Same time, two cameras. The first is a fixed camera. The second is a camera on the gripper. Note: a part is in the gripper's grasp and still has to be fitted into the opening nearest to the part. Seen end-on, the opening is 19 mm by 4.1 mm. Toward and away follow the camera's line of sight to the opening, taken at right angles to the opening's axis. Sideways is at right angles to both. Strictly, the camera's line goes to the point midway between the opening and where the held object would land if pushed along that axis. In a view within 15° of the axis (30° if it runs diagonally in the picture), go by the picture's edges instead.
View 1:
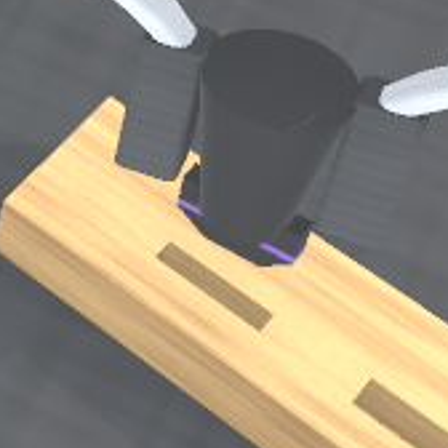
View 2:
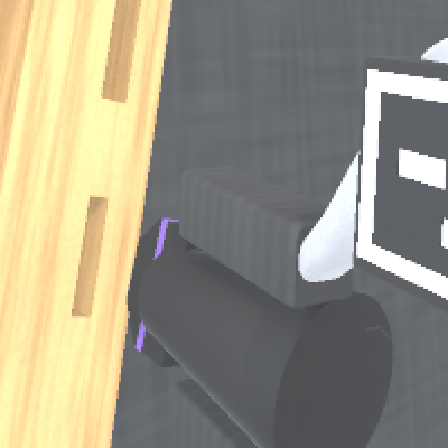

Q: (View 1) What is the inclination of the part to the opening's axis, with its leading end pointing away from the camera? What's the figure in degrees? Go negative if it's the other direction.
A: -5.0
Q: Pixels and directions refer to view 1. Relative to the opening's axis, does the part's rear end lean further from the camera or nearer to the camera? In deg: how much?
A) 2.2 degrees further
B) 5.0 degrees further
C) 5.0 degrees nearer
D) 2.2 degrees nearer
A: B
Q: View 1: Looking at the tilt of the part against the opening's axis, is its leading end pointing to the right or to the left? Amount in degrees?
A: Right, 7.9 degrees
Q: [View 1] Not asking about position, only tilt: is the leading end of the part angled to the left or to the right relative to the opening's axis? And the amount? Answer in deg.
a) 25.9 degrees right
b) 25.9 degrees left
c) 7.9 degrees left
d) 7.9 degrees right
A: d
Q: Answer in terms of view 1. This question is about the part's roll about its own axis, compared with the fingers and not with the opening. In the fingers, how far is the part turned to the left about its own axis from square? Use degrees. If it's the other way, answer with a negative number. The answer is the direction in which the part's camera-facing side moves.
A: 12.5
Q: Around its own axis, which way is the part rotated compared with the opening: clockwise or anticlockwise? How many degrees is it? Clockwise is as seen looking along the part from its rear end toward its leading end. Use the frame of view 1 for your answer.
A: Anticlockwise, 2.4 degrees
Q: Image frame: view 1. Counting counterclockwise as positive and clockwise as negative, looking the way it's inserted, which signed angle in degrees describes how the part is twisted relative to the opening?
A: 2.4°
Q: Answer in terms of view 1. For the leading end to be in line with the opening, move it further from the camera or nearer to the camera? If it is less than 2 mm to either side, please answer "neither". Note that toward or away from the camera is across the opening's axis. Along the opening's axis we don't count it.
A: neither
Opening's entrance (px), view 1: (213, 285)
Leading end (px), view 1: (233, 248)
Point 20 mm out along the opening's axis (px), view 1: (250, 216)
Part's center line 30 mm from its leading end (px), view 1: (272, 106)
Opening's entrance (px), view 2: (90, 255)
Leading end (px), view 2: (136, 270)
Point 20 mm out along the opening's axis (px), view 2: (179, 283)
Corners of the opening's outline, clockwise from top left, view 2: (89, 195), (108, 198), (91, 316), (71, 316)
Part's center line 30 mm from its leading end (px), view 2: (297, 365)
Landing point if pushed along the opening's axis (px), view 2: (90, 255)
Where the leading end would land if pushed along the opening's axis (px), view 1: (214, 285)
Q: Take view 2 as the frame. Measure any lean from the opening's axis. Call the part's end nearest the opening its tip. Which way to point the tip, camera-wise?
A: Toward the camera.
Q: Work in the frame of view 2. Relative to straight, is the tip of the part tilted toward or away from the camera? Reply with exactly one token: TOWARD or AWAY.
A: AWAY
